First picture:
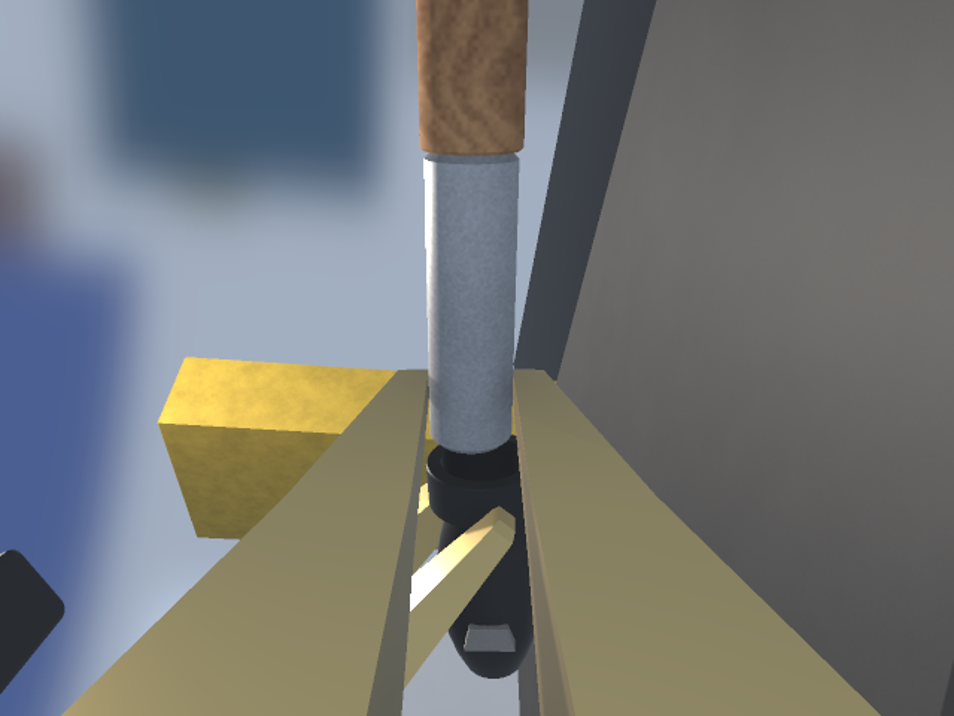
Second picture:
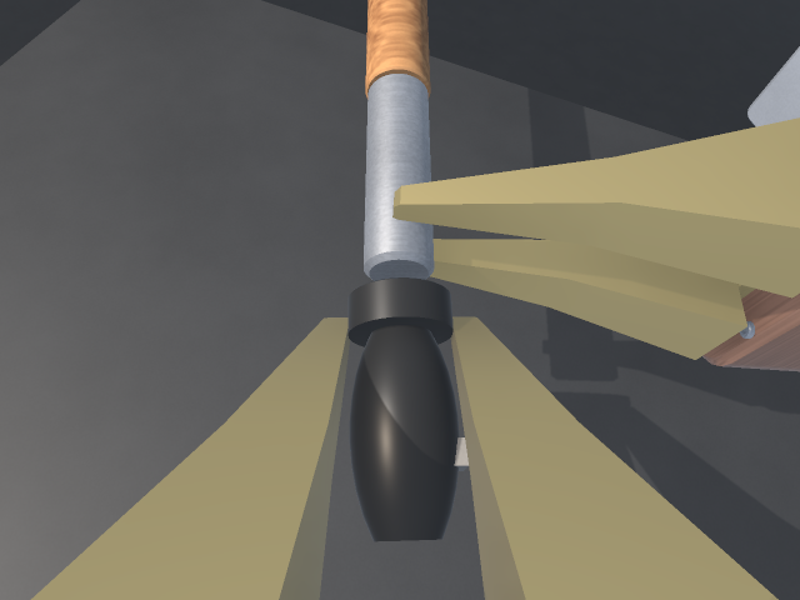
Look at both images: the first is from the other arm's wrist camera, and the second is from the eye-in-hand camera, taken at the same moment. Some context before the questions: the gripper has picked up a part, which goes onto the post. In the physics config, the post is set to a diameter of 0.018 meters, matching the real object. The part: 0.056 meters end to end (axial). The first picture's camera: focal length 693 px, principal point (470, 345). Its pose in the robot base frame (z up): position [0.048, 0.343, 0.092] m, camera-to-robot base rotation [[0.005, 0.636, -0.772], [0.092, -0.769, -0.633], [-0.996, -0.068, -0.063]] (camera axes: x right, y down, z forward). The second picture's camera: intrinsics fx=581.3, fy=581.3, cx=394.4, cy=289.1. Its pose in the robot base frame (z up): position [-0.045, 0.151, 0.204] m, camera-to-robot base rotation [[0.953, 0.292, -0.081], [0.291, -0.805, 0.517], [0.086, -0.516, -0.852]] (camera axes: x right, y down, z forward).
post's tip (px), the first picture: (470, 436)
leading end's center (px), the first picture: (483, 458)
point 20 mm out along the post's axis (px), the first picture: (470, 512)
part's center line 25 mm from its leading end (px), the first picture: (488, 551)
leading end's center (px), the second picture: (399, 298)
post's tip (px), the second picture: (398, 274)
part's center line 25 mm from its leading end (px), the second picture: (403, 396)
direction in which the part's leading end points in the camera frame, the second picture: [-0.03, -0.92, 0.39]
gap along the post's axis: 5.4 mm
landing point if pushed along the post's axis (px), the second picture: (399, 279)
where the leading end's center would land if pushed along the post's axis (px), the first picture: (484, 437)
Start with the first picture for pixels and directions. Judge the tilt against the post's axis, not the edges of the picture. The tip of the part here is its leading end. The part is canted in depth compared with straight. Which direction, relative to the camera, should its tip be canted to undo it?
Toward the camera
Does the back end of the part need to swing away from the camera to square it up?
Yes
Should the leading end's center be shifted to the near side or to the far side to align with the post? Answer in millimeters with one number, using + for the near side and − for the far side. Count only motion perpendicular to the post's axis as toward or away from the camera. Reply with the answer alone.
-0.3
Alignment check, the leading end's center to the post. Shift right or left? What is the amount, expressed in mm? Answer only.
3.0 mm left
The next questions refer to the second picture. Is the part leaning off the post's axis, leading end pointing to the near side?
yes
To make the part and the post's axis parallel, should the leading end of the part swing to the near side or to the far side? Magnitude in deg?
3 deg to the far side
